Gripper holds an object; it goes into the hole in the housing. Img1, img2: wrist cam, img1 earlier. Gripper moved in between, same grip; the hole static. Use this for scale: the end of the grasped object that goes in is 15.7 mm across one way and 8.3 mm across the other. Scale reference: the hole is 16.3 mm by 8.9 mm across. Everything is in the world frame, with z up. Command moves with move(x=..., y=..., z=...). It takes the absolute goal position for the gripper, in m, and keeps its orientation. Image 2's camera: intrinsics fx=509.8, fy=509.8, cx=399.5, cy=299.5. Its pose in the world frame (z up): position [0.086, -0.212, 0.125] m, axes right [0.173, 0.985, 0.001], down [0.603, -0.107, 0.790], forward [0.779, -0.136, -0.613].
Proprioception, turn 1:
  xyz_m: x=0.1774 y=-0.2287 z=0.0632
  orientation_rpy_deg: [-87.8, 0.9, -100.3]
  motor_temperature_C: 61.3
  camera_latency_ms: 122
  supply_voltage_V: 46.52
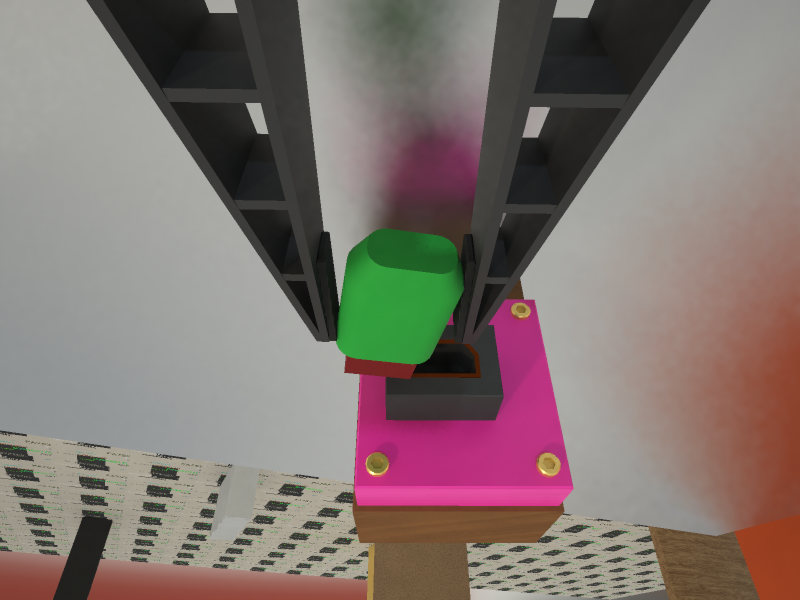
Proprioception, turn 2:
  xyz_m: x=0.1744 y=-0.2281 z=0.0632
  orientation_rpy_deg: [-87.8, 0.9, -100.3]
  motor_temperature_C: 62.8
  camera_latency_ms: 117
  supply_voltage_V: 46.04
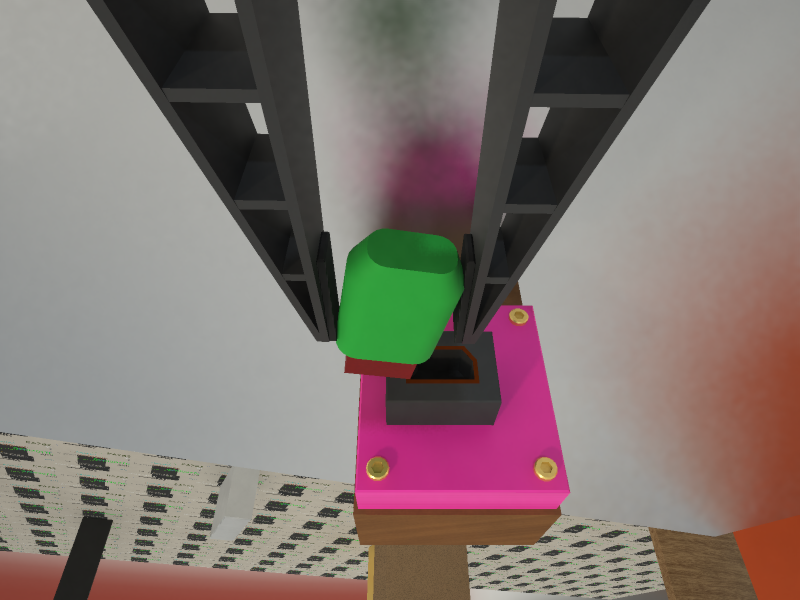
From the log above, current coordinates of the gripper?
x=0.1744 y=-0.2281 z=0.0632

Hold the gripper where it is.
move(x=0.1744, y=-0.2281, z=0.0632)

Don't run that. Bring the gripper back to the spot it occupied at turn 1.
move(x=0.1774, y=-0.2287, z=0.0632)
